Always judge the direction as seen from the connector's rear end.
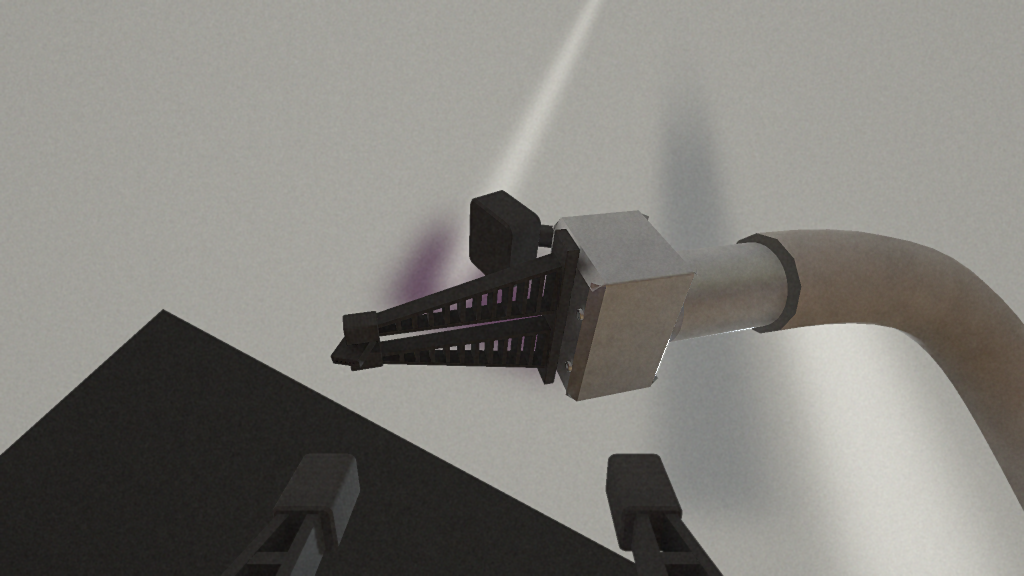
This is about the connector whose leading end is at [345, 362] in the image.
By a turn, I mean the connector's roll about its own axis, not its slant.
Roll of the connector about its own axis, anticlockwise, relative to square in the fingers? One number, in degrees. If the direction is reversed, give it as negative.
-8
